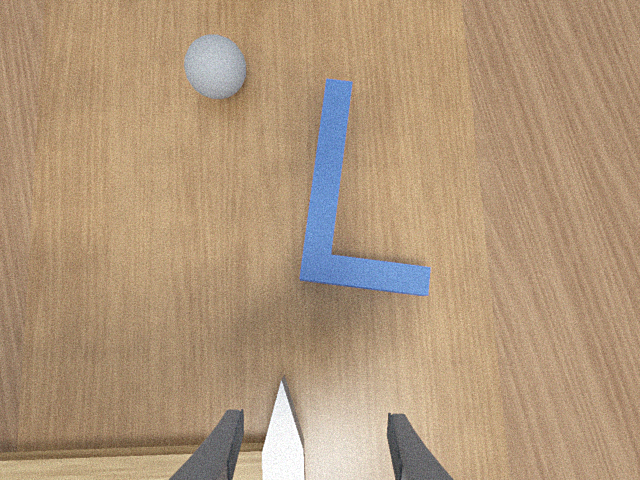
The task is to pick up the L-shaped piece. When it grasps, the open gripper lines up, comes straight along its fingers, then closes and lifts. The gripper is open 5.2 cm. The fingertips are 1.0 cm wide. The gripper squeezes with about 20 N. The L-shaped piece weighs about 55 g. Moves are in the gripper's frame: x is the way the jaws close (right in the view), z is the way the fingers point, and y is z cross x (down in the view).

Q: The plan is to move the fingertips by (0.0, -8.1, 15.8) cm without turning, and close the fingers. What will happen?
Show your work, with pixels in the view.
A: Open fingertips: (282, 155) and (361, 156)
Their height above the table: 2.3 cm
Way in: clear.
Between the pads: nothing. They close 0.5 cm short of it.
Answer: The fingers miss it, and close on air.
